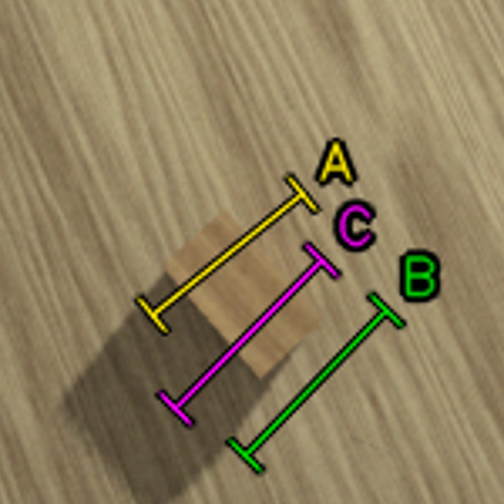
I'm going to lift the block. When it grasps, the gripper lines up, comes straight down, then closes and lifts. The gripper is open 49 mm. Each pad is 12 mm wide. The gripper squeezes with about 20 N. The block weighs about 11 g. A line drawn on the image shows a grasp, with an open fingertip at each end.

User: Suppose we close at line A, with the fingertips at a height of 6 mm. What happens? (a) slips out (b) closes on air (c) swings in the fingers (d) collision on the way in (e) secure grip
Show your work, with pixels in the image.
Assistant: Open fingertips: (152, 315) and (302, 194)
Way in: clear.
The fingers overlap it by 20 mm from their tips.
Width at the pads: 20 mm
Once gripped, the pads press on it head-on.
Weight: about 11 g
Center of mass: (241, 293), 10 mm horizontally from the middle of where it's gripped
The pads can hold that.
Answer: e
